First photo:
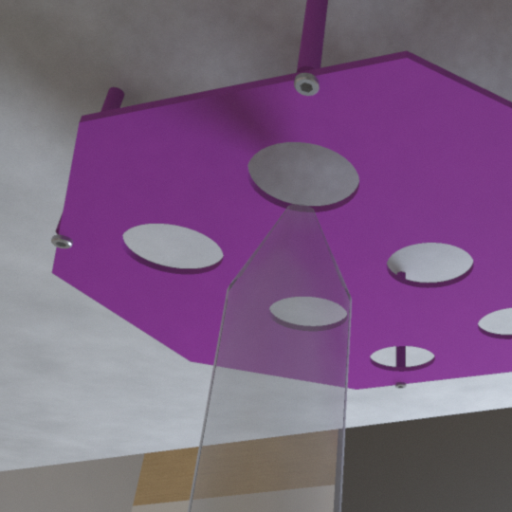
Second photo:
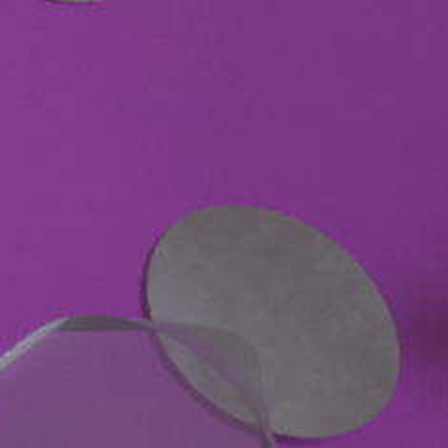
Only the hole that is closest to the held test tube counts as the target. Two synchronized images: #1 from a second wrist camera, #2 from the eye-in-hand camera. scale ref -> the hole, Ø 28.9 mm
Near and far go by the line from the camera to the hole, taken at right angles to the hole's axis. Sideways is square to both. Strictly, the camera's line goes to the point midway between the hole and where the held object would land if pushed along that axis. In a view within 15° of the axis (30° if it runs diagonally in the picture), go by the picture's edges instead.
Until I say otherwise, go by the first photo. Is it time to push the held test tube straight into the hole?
Yes. It's lined up and straight, so slide it straight in.
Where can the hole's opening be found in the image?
(304, 180)
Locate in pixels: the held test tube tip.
(300, 211)
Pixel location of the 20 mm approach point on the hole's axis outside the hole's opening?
(296, 243)
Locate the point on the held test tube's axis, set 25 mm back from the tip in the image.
(290, 298)
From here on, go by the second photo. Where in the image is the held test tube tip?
(227, 357)
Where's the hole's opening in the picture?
(260, 324)
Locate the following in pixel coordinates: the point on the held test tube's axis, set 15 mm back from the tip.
(173, 412)
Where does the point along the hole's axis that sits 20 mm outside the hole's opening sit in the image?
(194, 391)
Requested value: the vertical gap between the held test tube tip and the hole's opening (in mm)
10.4 mm
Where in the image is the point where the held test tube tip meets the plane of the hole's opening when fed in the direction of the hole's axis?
(259, 324)
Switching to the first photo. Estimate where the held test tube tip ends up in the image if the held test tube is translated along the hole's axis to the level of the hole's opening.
(304, 180)
